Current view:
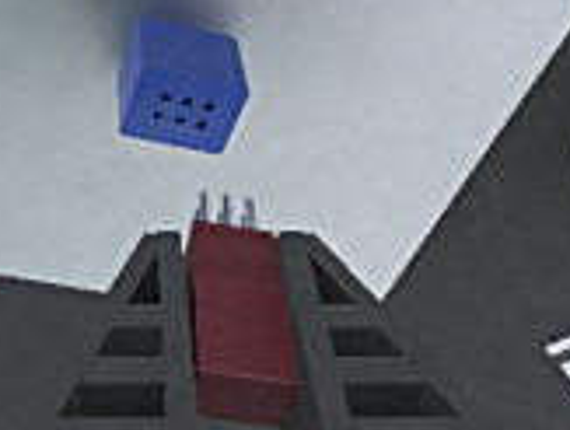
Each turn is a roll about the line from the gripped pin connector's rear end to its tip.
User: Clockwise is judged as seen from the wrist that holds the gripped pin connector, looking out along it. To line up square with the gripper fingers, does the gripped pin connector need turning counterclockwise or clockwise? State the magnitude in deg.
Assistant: 9° counterclockwise

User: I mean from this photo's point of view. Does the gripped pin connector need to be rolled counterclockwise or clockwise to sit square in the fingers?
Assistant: counterclockwise

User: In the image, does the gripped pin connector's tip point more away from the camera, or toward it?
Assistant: away

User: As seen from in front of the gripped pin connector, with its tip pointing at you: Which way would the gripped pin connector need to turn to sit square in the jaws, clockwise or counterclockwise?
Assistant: clockwise
